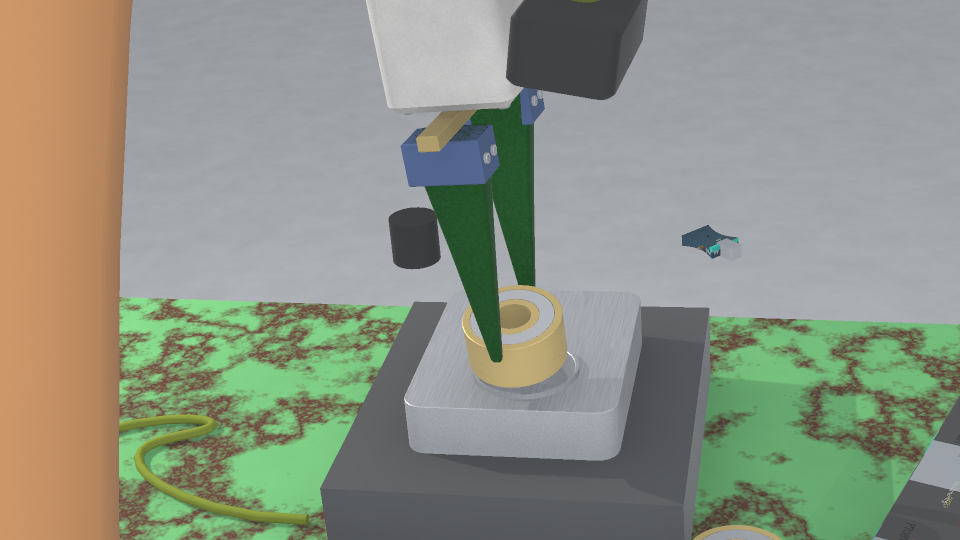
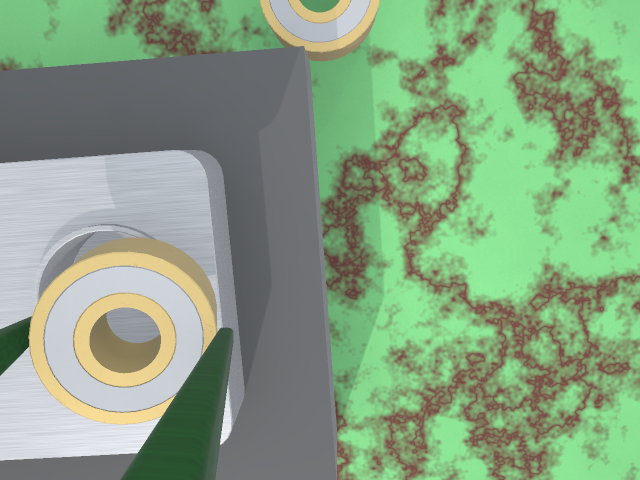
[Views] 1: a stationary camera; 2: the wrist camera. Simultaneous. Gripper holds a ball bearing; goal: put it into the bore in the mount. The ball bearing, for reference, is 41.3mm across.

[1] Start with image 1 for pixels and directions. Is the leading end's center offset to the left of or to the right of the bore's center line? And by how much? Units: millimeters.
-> 2.8 mm left
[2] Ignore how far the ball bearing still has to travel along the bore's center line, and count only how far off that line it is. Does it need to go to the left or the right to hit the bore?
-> right
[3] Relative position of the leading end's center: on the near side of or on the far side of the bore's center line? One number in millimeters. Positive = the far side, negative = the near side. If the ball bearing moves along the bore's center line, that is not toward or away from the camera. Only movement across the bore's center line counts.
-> -12.6
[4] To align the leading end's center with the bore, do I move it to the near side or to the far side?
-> Far side
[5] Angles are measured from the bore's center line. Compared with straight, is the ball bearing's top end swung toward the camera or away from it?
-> The top end is swung toward the camera.
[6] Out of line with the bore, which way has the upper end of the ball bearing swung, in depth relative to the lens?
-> Toward the lens
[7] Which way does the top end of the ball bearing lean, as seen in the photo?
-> Left
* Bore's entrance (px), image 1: (525, 366)
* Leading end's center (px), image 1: (518, 354)
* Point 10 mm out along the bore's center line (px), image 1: (524, 346)
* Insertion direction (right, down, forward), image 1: [0.08, 0.90, 0.44]
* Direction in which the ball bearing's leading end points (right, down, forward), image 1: [0.14, 0.79, 0.60]
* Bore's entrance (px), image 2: (110, 303)
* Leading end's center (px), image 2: (137, 314)
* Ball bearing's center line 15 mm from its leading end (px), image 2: (129, 332)
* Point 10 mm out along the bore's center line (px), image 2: (95, 313)
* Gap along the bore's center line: 13.6 mm
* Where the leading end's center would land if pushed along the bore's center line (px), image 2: (154, 300)
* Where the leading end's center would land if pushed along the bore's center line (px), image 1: (520, 382)
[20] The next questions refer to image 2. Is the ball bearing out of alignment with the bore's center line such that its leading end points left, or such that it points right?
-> Left
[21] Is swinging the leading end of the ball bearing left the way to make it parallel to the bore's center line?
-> No
